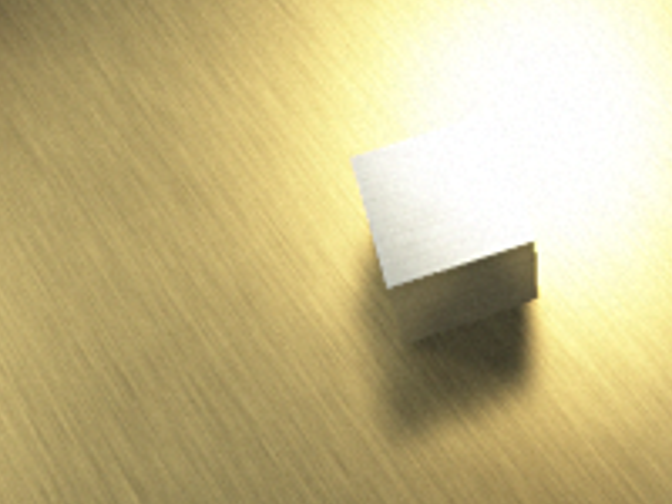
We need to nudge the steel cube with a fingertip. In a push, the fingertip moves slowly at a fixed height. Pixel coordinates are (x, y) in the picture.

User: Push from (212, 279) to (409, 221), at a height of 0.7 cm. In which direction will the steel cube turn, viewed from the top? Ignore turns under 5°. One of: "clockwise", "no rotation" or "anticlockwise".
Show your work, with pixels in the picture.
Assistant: In the picture, it goes mostly right.
The center of mass is at (446, 230). Projected to the push's height, it's at (449, 245).
The push's line passes above the center of mass.
Pushing right, above the center of mass, turns it clockwise.
Answer: clockwise
